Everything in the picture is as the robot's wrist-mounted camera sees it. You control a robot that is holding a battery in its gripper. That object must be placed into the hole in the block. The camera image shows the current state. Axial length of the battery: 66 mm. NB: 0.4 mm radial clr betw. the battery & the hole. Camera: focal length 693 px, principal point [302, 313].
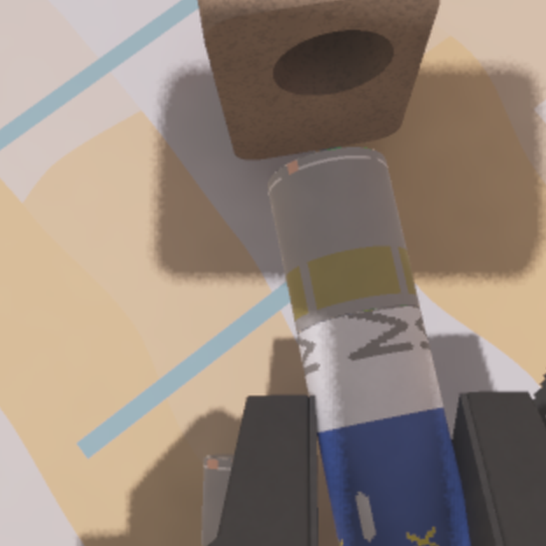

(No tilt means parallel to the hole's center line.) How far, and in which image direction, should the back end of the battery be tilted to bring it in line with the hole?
2° to the left
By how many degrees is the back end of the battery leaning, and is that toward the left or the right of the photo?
2°, toward the right.
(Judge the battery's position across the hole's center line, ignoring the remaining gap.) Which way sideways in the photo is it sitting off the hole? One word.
left
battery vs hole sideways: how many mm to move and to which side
4.1 mm, right
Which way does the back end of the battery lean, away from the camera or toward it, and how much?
Toward the camera, 2 degrees.
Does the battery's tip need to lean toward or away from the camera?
It needs to lean toward the camera.
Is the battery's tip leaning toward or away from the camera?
It's leaning away from the camera.
